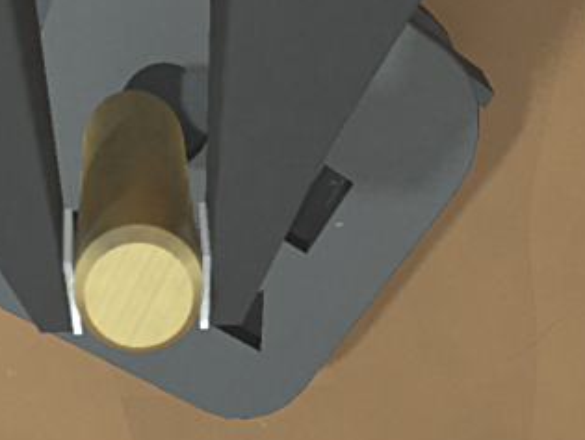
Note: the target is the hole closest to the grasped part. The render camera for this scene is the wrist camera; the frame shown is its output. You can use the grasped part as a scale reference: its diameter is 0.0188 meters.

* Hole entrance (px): (165, 117)
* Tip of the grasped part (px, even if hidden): (133, 143)
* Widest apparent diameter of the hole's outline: 106 px
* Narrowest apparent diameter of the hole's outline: 94 px
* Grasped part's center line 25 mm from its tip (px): (135, 197)
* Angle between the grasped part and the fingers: 71 deg
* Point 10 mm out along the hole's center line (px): (161, 135)
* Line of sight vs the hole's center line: 18 deg
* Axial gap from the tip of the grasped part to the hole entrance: 19 mm
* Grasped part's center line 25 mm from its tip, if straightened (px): (118, 197)
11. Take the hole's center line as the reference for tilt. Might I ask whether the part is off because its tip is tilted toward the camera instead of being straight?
No
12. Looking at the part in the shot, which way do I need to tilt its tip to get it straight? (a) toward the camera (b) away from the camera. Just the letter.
a
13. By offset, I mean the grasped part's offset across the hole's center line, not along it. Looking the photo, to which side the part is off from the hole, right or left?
Left
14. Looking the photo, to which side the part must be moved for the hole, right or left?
Right
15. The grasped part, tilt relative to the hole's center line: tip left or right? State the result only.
Left
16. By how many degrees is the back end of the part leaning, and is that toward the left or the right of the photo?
6°, toward the right.
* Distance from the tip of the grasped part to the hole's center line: 5 mm
